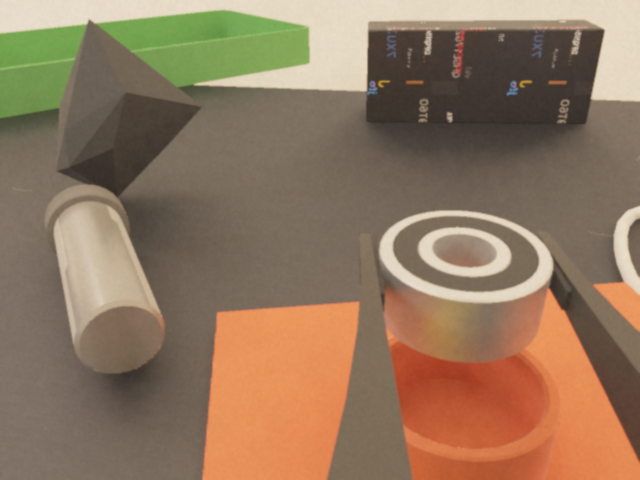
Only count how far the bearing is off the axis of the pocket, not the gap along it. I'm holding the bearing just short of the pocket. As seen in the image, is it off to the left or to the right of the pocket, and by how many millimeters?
To the left, 2 mm
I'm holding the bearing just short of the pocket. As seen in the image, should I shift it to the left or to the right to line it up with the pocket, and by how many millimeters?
To the right, 2 mm
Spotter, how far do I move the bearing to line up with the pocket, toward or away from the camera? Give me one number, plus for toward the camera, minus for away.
+7 mm
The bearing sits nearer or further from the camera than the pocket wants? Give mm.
Further, 7 mm.
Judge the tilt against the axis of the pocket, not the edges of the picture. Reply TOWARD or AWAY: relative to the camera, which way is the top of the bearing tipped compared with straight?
TOWARD
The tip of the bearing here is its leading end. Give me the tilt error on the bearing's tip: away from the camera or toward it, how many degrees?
Away from the camera, 2.5°
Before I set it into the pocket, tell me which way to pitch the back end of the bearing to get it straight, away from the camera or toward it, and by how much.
Away from the camera by 2.5°
